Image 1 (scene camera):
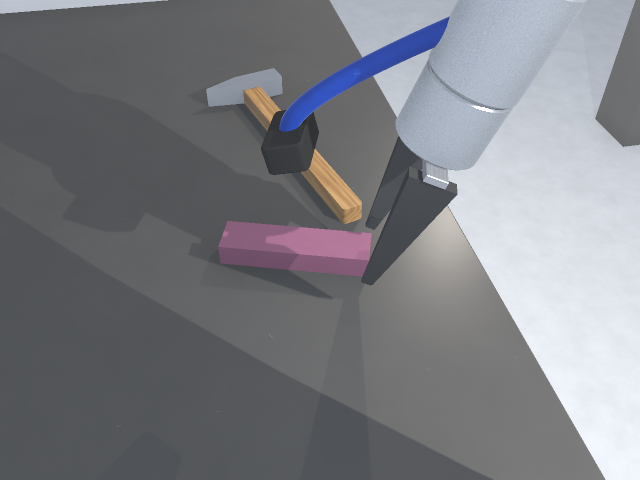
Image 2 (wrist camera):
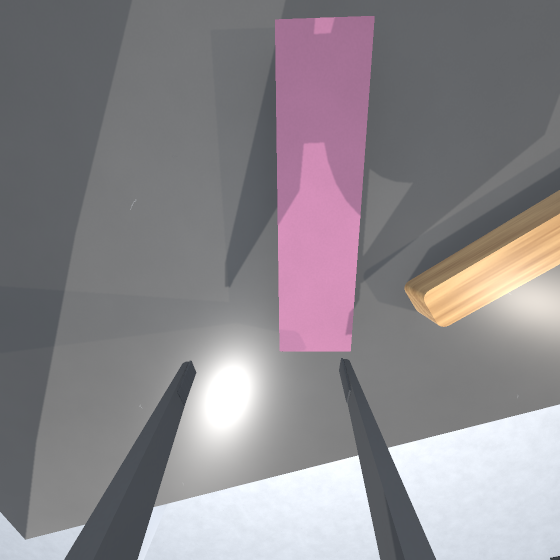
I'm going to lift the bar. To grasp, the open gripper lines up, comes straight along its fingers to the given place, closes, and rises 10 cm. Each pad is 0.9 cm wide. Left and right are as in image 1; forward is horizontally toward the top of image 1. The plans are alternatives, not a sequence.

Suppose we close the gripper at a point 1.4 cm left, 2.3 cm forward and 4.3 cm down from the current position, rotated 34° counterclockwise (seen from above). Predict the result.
A finger hits the table on the way in.

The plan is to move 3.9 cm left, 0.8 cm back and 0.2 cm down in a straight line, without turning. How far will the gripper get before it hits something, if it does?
All the way

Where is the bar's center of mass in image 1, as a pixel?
(296, 248)

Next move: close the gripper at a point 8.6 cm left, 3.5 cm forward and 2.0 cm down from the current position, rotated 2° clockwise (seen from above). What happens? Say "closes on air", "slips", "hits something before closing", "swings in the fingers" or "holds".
holds

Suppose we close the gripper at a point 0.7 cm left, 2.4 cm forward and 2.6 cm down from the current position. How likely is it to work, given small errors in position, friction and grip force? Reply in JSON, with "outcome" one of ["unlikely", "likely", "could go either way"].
{"outcome": "likely"}

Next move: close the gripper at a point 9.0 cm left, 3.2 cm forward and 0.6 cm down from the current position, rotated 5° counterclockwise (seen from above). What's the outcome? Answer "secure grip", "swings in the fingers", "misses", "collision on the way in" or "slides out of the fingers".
misses

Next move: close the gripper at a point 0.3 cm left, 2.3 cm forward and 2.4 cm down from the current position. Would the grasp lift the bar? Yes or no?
Yes

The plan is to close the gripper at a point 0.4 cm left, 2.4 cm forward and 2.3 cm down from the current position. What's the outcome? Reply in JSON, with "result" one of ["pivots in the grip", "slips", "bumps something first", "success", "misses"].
{"result": "success"}

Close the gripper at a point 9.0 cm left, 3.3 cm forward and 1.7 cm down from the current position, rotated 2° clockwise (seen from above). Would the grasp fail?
No

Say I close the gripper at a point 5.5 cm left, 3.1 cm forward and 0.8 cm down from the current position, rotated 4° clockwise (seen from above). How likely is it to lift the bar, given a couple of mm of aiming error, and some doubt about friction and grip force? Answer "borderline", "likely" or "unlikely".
unlikely

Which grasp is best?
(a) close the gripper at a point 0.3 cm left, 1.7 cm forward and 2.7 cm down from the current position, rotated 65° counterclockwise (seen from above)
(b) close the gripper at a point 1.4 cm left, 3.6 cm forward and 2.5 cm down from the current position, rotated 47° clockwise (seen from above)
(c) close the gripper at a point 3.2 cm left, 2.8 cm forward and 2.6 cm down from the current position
(c)
